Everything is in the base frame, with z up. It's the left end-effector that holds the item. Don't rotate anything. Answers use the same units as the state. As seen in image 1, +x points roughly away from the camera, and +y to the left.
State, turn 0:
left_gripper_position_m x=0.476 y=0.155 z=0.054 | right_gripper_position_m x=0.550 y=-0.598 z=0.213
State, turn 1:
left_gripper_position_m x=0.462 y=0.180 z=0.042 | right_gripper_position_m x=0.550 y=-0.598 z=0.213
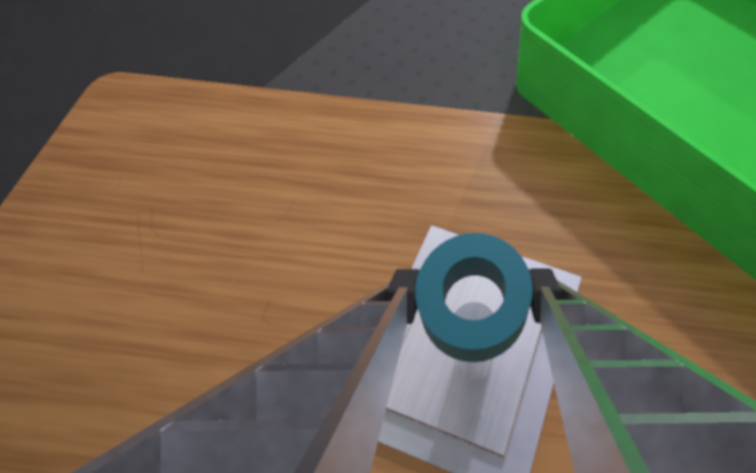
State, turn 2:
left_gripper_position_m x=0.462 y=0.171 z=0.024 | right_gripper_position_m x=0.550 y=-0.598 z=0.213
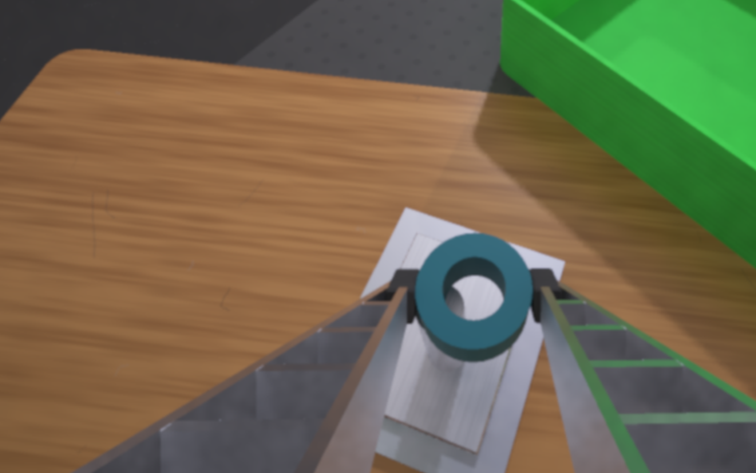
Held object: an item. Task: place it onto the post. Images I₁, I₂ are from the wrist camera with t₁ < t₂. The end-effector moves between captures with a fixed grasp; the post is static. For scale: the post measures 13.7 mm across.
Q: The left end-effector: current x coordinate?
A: 0.462
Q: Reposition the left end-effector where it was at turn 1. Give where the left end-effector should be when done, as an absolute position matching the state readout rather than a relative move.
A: x=0.462 y=0.180 z=0.042
